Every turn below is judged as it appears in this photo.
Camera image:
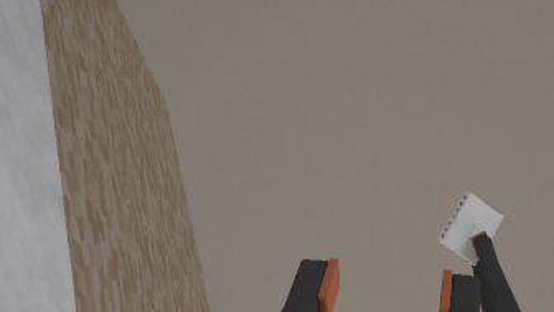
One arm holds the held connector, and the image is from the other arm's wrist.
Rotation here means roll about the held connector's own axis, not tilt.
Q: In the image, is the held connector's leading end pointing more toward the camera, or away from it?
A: Toward

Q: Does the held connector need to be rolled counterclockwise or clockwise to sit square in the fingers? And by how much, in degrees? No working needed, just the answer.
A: 17° clockwise
